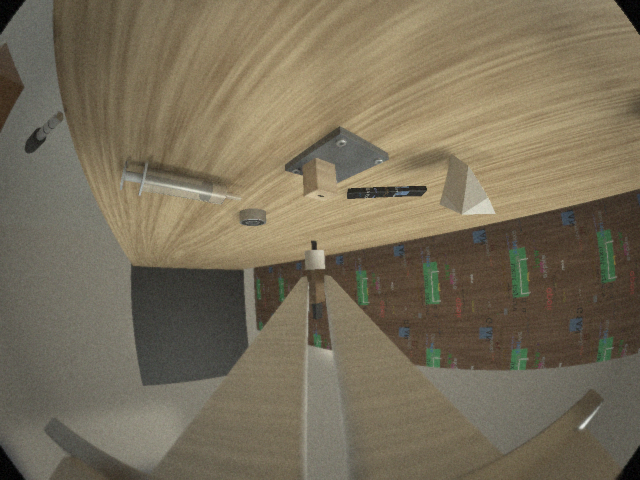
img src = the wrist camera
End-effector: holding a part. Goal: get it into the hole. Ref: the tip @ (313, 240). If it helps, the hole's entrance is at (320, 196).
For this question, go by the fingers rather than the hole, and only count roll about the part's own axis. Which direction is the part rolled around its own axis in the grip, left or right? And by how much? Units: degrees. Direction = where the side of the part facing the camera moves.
Can't tell exactly from this view: somewhere between 40° left and 12° right. A closer look or another angle would help.
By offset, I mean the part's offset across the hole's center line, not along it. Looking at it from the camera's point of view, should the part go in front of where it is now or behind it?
behind
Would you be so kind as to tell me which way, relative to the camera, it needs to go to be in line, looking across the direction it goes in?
Away from the camera
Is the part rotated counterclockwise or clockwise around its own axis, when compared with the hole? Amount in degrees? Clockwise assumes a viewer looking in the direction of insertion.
Can't tell exactly from this view: somewhere between 59° clockwise and 8° clockwise. A closer look or another angle would help.
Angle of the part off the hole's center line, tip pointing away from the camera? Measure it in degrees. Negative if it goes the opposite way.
-2
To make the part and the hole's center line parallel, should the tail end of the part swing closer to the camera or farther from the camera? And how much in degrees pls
2° closer
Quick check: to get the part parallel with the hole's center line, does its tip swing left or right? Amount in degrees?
0°
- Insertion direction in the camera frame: [-0.06, -0.98, 0.17]
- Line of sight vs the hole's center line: 69°
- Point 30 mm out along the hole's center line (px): (323, 242)
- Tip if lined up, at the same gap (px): (323, 241)
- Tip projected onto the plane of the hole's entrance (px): (311, 194)
